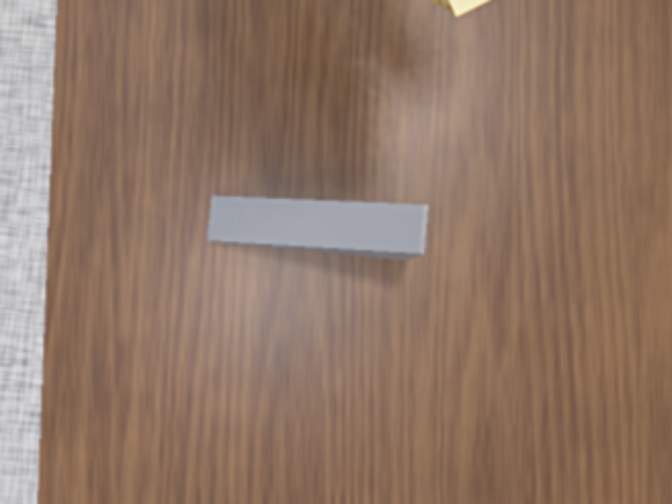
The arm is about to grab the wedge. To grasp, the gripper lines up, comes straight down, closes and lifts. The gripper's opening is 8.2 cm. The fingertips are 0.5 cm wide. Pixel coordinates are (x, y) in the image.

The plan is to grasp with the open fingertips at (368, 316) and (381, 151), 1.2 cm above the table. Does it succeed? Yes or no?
Yes
